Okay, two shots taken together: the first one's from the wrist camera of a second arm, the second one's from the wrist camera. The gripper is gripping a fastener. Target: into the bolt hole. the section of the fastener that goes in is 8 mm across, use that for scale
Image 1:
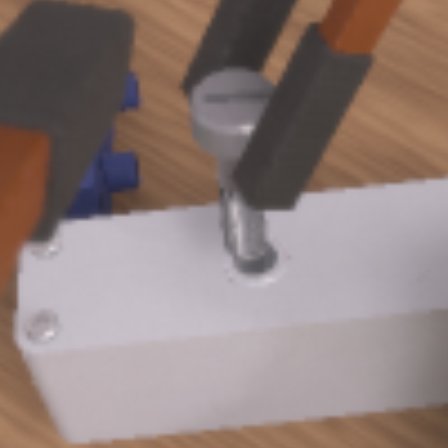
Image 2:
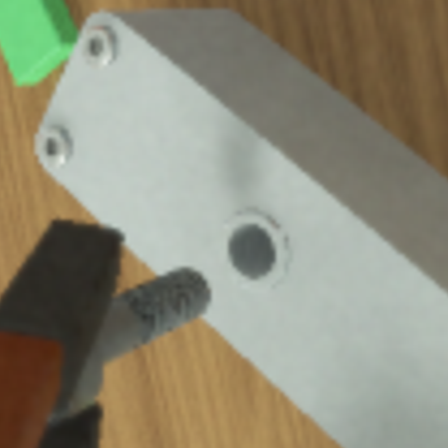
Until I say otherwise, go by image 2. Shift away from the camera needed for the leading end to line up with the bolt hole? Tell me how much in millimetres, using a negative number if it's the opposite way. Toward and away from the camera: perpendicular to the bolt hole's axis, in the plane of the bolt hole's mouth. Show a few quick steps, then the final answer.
Image 2: leading end at x=189, y=292, bolt hole at x=251, y=251
Image 1: leading end at x=245, y=244, bolt hole at x=254, y=258
Let g be the gap along the axis, d the offset away from image 2's camera, and s the offset downward in image 2
s ≈ 2.6 mm
In image 2 it looks 10.5 mm out along the axis: 0.6 g + 0.8 d - 0.01 s = 10.5
In image 1 it looks 2.7 mm out along the axis: 0.61 g - 0.59 d - 0.52 s = 2.7
Solving: g = 11.2 mm, d = 4.7 mm
Final answer: -4.7

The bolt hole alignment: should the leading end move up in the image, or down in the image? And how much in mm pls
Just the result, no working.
up, 2.6 mm

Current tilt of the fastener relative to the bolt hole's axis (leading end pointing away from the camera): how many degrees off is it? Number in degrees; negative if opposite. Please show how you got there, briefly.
If it were straight, the fastener would be seen about 40° from end-on
It's seen about 36° from end-on
Its back end leans 40 - 36 = 4° closer to the camera, so its leading end points farther from the camera
Final answer: 4
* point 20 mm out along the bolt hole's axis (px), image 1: x=241, y=191
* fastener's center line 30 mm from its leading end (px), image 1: x=236, y=131
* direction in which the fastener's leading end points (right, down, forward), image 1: [-0.01, 0.63, 0.78]
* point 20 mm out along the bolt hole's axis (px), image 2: x=169, y=279
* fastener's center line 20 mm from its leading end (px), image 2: x=108, y=330
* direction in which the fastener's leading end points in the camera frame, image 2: [0.44, -0.26, 0.86]
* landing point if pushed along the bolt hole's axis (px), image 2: x=233, y=275
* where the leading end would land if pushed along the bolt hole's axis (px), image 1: x=253, y=280
